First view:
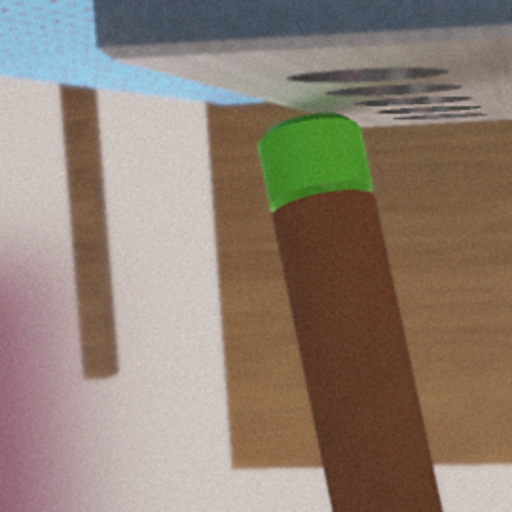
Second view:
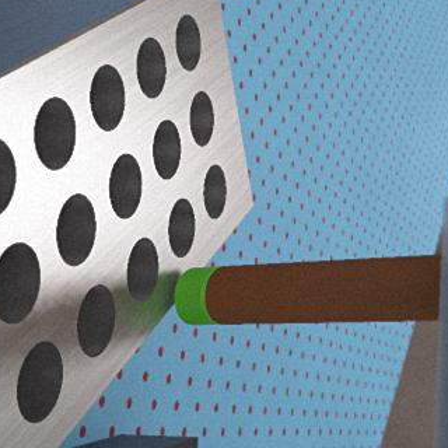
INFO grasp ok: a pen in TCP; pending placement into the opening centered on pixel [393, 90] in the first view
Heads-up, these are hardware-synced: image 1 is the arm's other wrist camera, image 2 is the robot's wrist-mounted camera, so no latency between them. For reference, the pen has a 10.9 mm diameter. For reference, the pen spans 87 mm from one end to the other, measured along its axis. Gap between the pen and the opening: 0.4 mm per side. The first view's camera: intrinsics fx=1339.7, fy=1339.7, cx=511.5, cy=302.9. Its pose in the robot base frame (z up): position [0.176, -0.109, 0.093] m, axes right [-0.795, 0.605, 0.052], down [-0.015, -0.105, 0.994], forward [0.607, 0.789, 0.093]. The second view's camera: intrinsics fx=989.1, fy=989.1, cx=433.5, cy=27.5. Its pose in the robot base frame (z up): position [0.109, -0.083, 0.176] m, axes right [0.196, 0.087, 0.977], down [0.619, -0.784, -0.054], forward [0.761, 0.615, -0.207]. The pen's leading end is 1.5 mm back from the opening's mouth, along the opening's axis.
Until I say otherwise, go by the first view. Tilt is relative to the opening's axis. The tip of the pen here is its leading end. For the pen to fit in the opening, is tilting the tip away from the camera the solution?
No
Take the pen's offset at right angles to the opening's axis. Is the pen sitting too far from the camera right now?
Yes
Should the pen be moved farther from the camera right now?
No
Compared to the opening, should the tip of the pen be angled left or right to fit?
Right.
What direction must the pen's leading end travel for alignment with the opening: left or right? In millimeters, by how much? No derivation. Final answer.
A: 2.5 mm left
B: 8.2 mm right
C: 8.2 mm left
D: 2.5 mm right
B
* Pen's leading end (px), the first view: [307, 128]
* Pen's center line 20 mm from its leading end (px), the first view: [345, 311]
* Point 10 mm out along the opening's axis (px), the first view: [401, 209]
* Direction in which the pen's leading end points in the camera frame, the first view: [-0.22, -0.96, 0.16]
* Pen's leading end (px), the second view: [190, 296]
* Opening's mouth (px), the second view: [96, 320]
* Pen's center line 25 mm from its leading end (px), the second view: [292, 292]
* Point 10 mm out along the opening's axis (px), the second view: [152, 320]
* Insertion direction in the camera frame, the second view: [-0.98, 0.05, 0.21]
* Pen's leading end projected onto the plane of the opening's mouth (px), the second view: [183, 296]
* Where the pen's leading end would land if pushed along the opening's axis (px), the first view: [306, 114]
